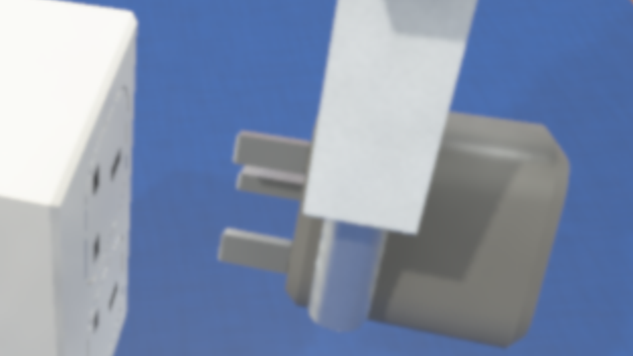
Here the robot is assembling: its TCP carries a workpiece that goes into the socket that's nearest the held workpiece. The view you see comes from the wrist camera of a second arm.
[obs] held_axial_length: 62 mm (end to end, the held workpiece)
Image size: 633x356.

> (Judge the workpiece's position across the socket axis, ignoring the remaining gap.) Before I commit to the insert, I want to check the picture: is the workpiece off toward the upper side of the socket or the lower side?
It's off toward the upper side in the picture.

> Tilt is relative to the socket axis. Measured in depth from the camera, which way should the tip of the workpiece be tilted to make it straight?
Toward the camera

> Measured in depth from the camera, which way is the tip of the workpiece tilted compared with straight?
Away from the camera
